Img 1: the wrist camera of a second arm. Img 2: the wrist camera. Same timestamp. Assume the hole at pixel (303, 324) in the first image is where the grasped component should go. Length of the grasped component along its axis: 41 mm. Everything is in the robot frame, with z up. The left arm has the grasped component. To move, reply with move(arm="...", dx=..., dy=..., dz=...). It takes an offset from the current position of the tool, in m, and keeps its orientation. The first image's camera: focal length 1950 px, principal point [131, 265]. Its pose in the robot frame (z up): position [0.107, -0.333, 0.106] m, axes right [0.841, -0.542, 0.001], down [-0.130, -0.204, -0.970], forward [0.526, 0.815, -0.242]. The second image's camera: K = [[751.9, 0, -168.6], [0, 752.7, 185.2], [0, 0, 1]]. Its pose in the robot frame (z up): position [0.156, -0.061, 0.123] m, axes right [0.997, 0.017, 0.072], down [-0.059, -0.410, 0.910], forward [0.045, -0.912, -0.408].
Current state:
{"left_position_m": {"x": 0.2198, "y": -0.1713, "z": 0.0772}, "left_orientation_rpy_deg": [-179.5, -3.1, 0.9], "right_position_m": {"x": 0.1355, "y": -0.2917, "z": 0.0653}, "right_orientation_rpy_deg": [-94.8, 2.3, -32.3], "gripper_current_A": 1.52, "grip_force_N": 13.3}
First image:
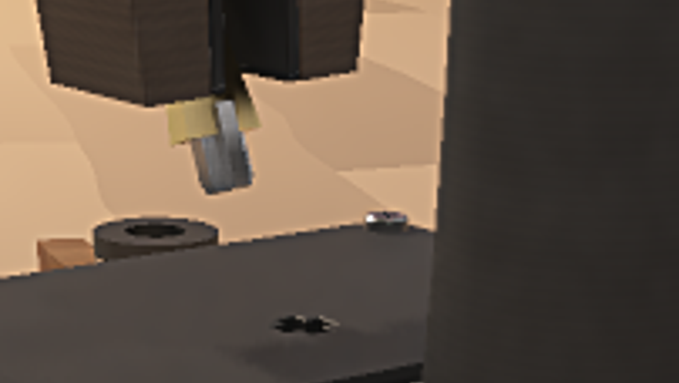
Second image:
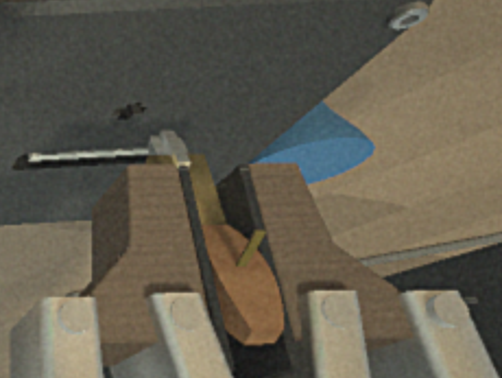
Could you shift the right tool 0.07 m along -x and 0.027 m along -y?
move(arm="right", dx=-0.0700, dy=-0.0270, dz=0.0000)
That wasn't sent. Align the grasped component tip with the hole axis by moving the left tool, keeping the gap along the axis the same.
move(arm="left", dx=0.0013, dy=-0.0109, dz=0.0000)
